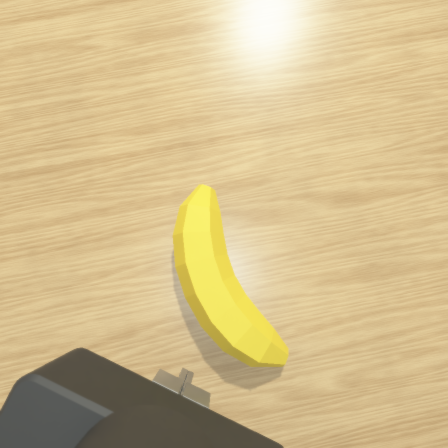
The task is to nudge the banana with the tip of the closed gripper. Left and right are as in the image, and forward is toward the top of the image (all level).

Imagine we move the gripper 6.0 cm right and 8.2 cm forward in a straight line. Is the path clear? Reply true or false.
false
